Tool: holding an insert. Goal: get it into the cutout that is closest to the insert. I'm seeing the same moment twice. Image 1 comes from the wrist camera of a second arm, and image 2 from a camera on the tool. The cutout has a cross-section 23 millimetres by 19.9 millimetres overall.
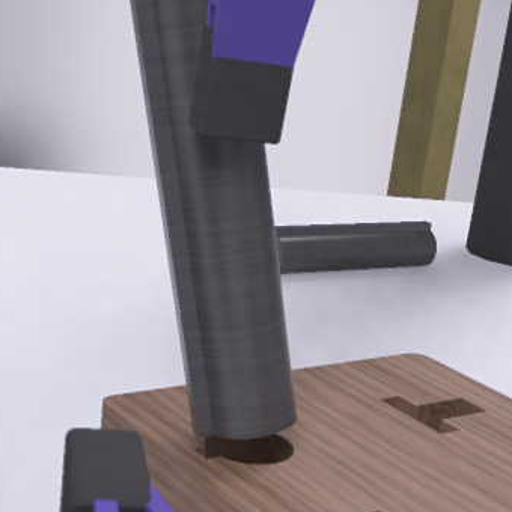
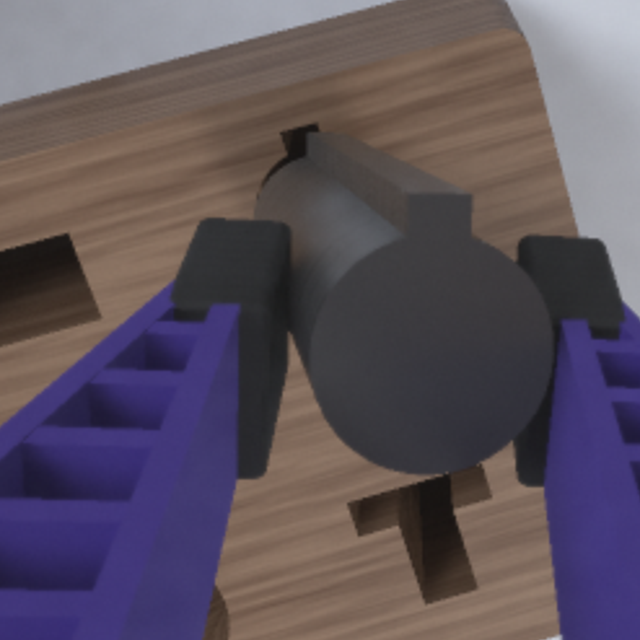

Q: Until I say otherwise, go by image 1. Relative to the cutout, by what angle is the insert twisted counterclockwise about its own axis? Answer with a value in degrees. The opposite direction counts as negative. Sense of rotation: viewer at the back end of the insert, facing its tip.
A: -19.1

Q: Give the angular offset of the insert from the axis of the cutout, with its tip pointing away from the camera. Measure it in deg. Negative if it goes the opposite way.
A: -2.9

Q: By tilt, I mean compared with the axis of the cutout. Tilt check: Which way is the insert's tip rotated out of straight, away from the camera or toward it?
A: The tip is rotated 2.9° toward the camera.

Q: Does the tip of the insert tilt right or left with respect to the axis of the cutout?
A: Right

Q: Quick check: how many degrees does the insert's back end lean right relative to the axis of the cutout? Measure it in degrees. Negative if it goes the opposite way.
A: -13.8

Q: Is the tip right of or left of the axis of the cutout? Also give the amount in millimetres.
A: 0.1 mm right
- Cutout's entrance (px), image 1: (249, 444)
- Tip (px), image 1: (252, 422)
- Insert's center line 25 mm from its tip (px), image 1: (238, 311)
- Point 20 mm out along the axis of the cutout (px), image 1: (260, 359)
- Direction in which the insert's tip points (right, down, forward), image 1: [0.14, 0.94, 0.31]
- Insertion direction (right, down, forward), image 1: [-0.10, 0.92, 0.38]
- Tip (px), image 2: (323, 222)
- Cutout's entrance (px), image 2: (325, 210)
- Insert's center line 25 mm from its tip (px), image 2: (342, 245)
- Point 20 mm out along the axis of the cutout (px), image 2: (319, 257)
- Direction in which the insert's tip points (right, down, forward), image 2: [-0.29, -0.10, 0.95]
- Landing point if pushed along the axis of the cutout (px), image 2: (324, 210)
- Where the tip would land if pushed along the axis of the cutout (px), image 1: (249, 445)

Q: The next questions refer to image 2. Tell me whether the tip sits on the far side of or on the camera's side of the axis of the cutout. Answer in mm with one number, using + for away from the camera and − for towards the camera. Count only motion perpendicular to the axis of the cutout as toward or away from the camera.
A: +0.1
